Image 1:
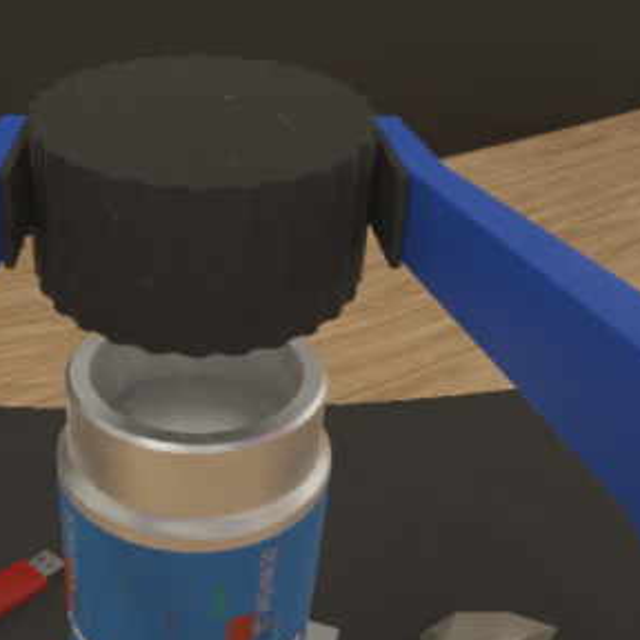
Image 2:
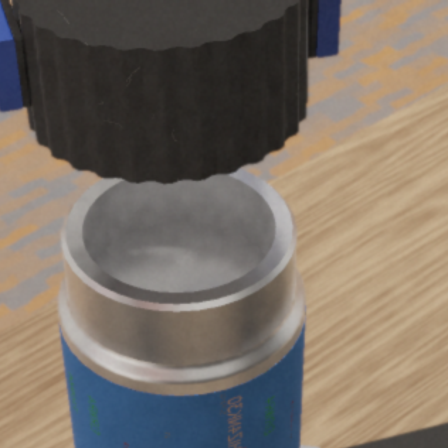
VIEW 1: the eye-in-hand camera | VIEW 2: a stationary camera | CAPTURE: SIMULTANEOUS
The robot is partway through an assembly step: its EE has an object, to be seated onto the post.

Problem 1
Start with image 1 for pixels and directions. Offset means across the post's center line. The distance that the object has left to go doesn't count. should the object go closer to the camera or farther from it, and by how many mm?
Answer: farther from the camera, 6.3 mm
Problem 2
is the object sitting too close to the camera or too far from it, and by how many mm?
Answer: too close to the camera, 6.3 mm
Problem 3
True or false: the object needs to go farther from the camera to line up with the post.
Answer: True
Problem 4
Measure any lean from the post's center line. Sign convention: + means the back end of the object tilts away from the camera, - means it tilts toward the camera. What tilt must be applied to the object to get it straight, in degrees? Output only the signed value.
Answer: +5
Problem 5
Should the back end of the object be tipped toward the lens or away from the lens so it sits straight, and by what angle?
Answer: Away from the lens, 5°
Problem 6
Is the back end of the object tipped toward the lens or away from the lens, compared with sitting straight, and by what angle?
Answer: Toward the lens, 5°
